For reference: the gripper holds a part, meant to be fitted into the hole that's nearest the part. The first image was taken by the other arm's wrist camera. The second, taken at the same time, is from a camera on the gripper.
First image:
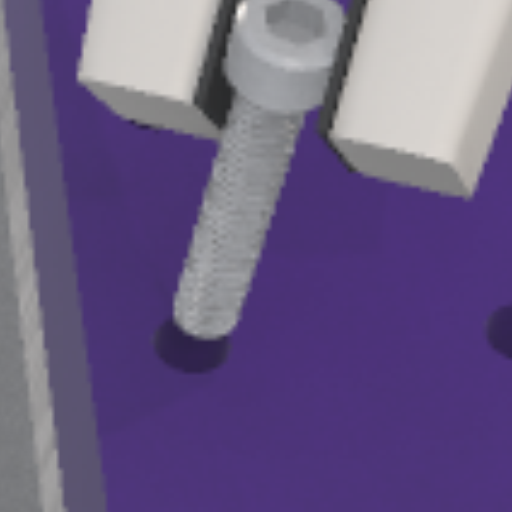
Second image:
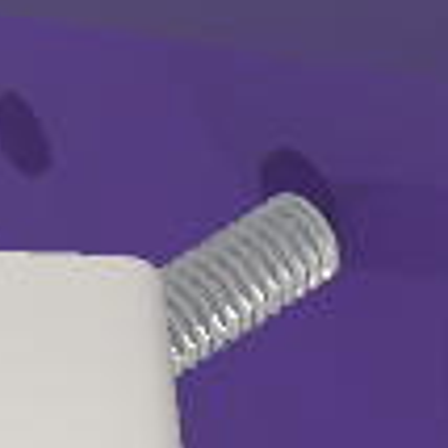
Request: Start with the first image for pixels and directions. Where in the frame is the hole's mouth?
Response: (191, 343)
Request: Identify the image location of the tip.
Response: (205, 313)
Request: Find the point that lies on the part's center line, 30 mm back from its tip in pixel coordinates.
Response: (275, 86)
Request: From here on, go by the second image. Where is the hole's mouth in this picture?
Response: (297, 198)
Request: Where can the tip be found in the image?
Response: (307, 234)
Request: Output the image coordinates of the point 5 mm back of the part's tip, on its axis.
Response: (244, 274)
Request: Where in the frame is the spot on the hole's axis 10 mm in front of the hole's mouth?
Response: (173, 269)
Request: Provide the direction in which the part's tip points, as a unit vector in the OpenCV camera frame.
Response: [0.80, -0.50, 0.33]
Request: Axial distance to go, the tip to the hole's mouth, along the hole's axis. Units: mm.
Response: 1.5 mm
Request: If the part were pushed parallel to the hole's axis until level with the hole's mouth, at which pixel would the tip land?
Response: (326, 223)
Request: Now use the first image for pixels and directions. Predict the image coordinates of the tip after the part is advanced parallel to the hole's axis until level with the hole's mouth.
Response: (203, 324)
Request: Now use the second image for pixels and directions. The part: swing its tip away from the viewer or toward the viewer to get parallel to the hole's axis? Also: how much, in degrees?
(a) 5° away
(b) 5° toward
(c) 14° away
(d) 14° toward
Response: a
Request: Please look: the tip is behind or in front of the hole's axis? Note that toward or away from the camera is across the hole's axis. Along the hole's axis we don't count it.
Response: In front
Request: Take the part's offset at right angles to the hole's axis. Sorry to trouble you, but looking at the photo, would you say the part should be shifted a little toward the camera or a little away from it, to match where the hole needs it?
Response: away
